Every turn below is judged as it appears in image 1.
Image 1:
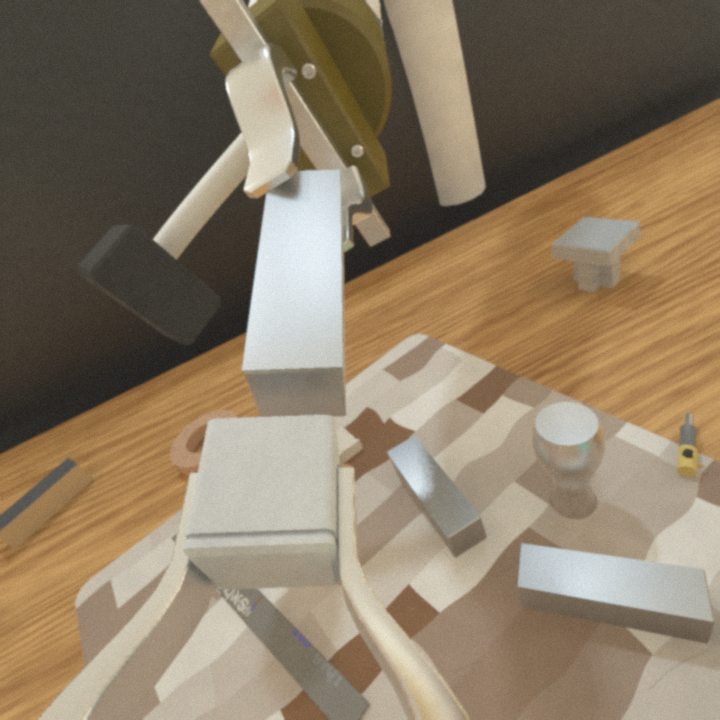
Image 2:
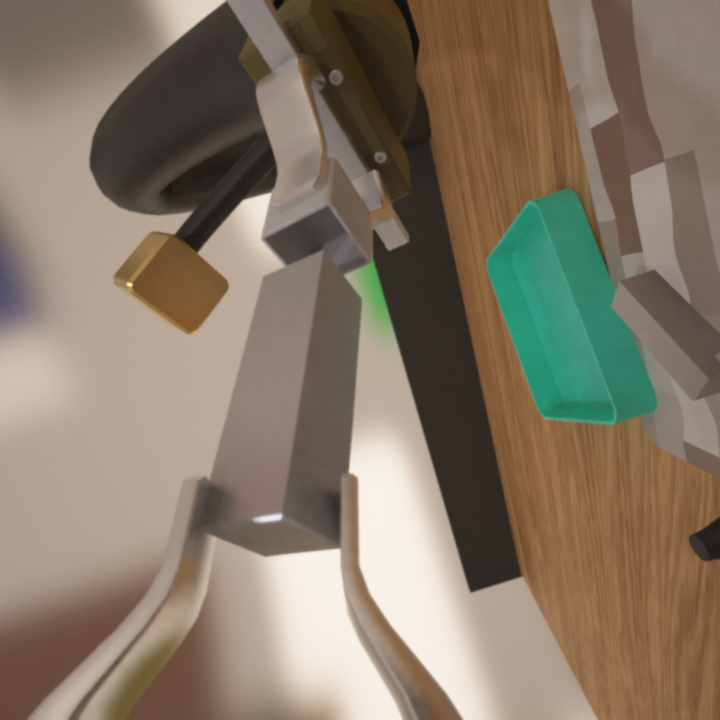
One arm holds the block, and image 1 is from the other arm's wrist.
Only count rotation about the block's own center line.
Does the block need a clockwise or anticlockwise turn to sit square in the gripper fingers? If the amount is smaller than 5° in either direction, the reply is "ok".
anticlockwise
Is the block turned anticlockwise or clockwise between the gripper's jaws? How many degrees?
30° clockwise
